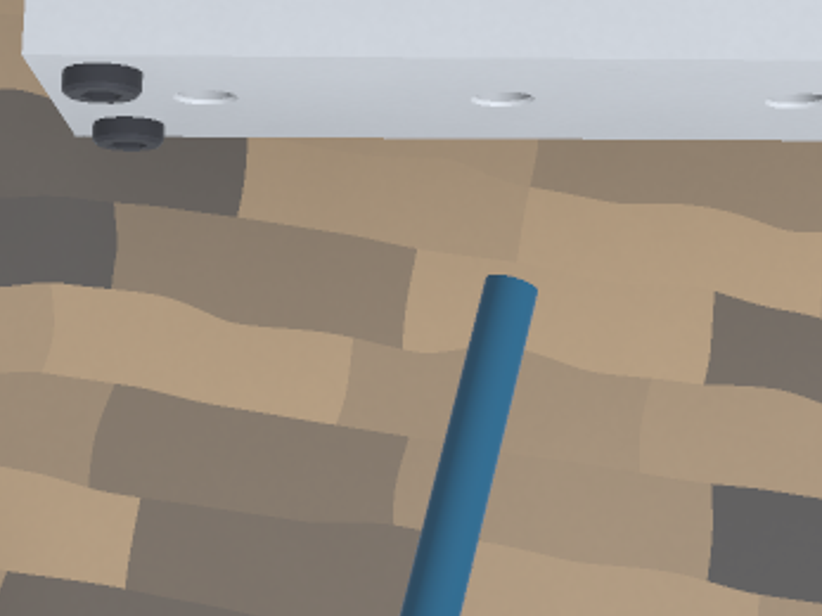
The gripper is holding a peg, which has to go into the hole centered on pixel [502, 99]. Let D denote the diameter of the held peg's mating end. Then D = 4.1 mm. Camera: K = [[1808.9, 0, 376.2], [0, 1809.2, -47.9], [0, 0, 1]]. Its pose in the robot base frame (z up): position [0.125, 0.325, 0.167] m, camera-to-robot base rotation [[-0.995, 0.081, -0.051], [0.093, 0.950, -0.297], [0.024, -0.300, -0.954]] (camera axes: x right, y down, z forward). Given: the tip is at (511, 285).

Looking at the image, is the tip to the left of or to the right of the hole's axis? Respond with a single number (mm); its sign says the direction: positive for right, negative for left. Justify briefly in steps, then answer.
Tip at (511, 285), hole at (502, 99)
Gap along the axis ≈ 16.7 mm
Pushed straight in, it lands at (507, 72)
Its miss has a component of 5.3 px right
Scale that way ≈ 12.24 px/mm
Offset = 5.3 / 12.24 = 0.4 mm
Final answer: 0.4
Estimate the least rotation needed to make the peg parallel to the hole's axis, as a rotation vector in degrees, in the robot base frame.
[-9, 1, 16]
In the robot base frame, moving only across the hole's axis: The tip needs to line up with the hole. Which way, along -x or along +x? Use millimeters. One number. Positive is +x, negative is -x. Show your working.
Move right ≈ -0.4 mm, along [-0.99, 0.09, 0.10]
Move to the far side ≈ 9.6 mm, along [-0.10, 0.01, -1.00]
x: -0.4 × -0.99 + 9.6 × -0.1 = -0.6 mm
Final answer: -0.6
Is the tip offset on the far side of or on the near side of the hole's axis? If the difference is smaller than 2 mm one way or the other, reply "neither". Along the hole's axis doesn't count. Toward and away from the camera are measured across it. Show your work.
Tip at (511, 285), hole at (502, 99)
Gap along the axis ≈ 16.7 mm
Pushed straight in, it lands at (507, 72)
Its miss has a component of 27.0 px to the near side
Scale that way ≈ 2.8 px/mm
Offset = 27.0 / 2.8 = 9.6 mm
Final answer: Near side
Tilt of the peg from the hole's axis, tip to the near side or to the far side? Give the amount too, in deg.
Far side, 11 degrees
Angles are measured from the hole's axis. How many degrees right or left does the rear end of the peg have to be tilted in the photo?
15° right.
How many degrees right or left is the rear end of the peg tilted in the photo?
15° left.
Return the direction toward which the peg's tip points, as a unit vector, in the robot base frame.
[-0.36, -0.92, -0.16]
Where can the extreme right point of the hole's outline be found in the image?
(531, 98)
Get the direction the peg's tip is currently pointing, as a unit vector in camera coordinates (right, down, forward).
[0.27, -0.86, 0.44]
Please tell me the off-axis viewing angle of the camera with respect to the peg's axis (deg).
73 degrees
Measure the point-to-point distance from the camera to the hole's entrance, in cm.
15.4 cm
